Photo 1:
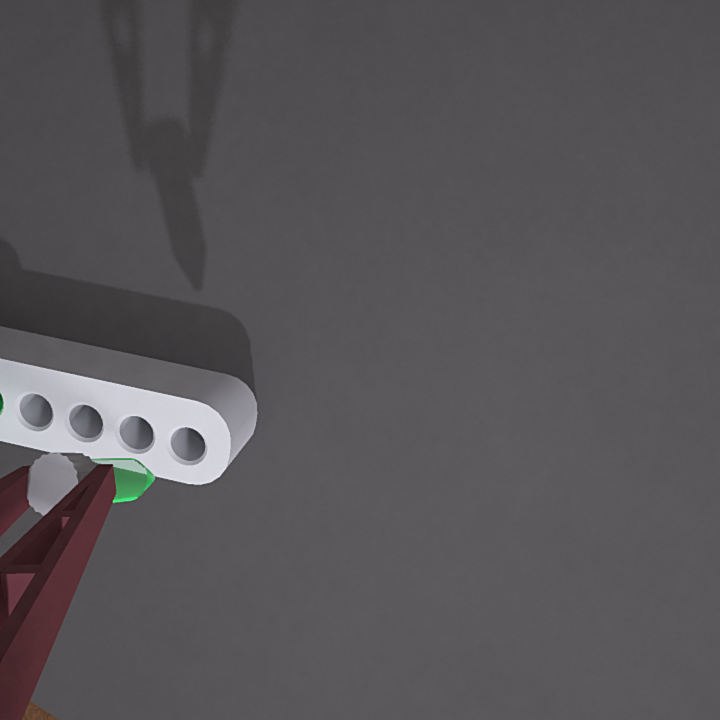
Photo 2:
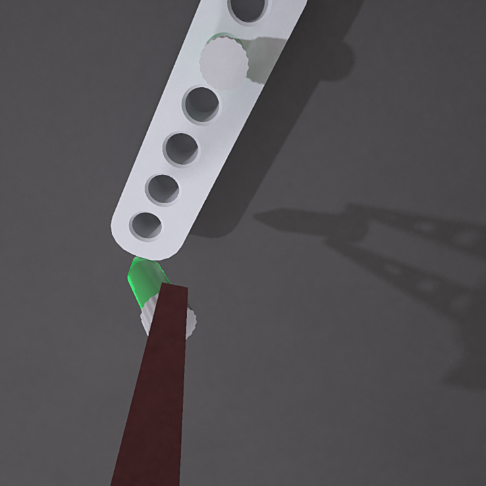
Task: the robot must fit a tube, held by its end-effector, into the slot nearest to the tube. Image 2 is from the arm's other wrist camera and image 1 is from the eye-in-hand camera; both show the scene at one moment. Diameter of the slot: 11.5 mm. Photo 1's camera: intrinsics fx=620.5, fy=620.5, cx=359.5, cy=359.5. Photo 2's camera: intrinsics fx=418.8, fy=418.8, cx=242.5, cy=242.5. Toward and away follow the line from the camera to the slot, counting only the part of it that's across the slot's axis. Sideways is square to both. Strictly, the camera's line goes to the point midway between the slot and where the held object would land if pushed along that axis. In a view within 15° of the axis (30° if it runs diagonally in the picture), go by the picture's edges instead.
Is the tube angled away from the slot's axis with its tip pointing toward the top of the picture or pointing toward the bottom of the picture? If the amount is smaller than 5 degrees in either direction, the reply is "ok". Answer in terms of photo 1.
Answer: Down
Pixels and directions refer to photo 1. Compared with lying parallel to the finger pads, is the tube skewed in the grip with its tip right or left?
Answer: Right
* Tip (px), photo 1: [150, 477]
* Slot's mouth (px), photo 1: [186, 445]
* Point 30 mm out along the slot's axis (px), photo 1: [140, 490]
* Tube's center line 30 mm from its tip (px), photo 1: [75, 482]
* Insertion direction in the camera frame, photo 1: [0.14, -0.27, 0.95]
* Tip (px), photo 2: [137, 260]
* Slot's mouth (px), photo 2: [146, 226]
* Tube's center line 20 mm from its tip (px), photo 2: [154, 291]
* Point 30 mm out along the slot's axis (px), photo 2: [131, 269]
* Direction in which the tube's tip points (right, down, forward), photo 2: [-0.45, -0.45, 0.77]
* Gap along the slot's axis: 24.1 mm
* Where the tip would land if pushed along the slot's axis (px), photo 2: [148, 227]
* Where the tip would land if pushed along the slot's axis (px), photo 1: [185, 443]
